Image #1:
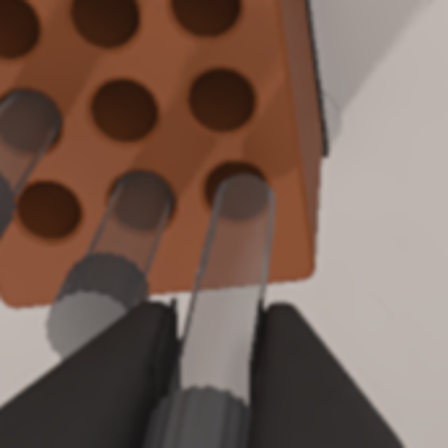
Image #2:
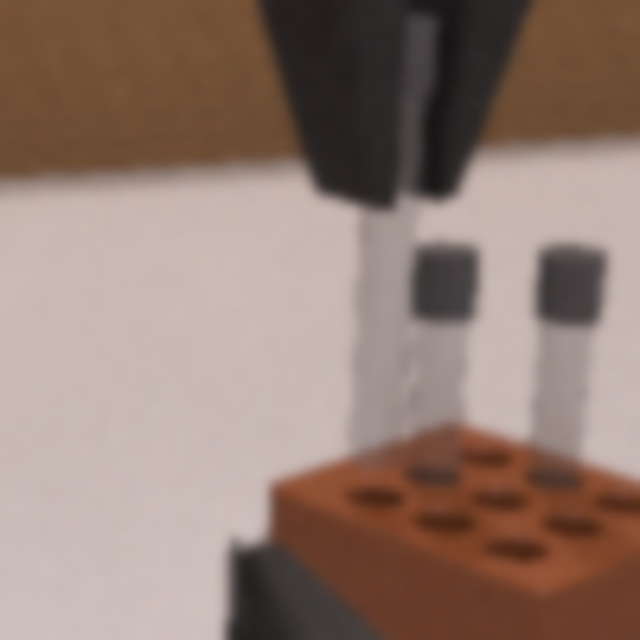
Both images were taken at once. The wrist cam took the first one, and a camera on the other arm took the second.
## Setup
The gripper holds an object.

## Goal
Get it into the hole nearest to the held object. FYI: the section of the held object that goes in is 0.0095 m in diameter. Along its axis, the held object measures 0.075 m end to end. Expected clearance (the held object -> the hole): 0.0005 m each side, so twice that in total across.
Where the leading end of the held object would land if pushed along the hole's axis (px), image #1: [249, 182]
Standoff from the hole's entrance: 7 mm
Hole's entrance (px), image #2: [375, 494]
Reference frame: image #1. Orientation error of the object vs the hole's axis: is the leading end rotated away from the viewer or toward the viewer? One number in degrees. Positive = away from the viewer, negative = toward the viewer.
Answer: 1
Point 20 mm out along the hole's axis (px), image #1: [224, 247]
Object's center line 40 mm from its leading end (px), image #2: [387, 236]
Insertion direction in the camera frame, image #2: [0.00, 0.94, 0.35]
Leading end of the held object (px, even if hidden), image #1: [245, 201]
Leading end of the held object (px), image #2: [375, 460]
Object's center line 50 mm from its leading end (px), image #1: [216, 366]
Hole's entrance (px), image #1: [236, 193]
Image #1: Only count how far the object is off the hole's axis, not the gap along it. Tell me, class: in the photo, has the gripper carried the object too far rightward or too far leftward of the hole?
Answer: It has carried it too far rightward.
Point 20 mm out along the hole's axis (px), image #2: [381, 387]
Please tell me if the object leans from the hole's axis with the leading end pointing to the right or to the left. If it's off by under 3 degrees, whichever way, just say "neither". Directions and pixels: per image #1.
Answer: neither
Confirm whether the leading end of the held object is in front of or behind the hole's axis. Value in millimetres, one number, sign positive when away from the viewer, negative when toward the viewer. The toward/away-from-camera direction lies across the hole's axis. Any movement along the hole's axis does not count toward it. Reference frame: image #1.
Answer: -2
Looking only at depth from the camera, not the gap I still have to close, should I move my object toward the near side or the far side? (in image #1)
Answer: Toward the far side.
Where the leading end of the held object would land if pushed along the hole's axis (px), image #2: [373, 500]
